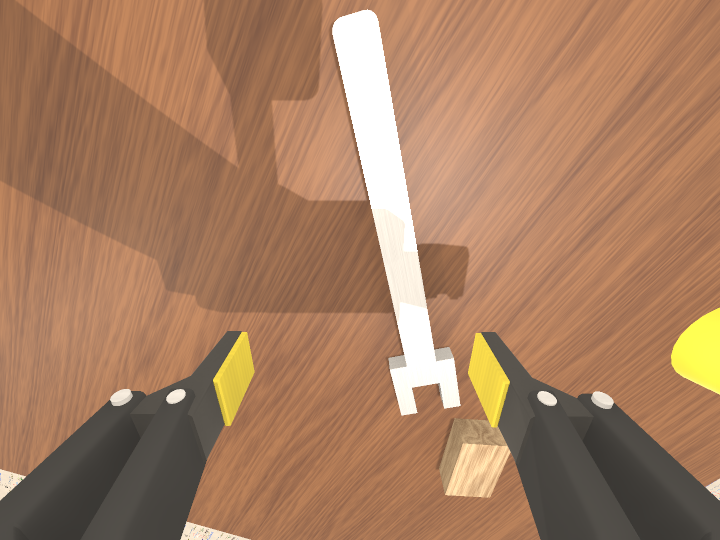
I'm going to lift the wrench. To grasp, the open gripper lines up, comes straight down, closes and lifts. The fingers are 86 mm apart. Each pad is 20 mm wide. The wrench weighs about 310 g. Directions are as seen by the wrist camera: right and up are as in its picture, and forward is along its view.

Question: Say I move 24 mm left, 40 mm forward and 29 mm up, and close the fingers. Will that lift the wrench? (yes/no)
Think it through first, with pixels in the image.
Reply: Open fingertips: (234, 275) and (397, 276)
Their height above the table: 4 mm
Way in: a finger hits the wrench at (399, 297).
Answer: no
